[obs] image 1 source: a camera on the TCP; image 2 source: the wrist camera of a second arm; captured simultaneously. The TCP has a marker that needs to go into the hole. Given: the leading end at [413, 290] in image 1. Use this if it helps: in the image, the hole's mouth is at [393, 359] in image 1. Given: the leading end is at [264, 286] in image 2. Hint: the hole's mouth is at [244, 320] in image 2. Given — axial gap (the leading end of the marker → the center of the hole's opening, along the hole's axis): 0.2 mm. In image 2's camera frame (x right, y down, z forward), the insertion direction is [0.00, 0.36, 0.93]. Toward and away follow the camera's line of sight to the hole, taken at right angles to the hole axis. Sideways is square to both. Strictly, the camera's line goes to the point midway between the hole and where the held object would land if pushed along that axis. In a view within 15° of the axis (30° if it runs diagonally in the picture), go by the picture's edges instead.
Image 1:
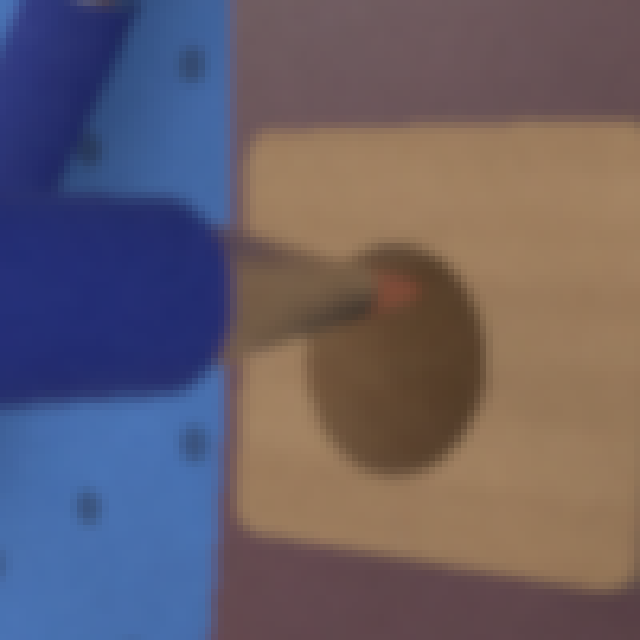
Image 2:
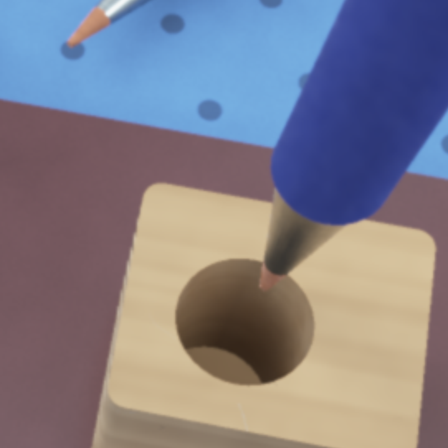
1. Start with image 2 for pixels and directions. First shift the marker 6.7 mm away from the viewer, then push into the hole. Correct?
No. That move goes the wrong way. Tilt the marker's back end 2 deg to the left, pivoting on its leading end. Move the marker 6.7 mm toward the viewer. Then guide it straight in.
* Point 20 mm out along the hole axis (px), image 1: [260, 362]
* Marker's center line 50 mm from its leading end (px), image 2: [361, 118]
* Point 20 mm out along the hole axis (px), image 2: [271, 263]
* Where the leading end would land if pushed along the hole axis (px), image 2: [264, 286]
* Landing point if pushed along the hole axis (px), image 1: [414, 290]
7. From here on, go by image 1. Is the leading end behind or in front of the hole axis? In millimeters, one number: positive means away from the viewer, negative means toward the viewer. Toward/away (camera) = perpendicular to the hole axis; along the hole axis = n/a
-2.5
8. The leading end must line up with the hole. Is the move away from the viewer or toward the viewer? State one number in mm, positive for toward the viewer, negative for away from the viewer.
-2.5
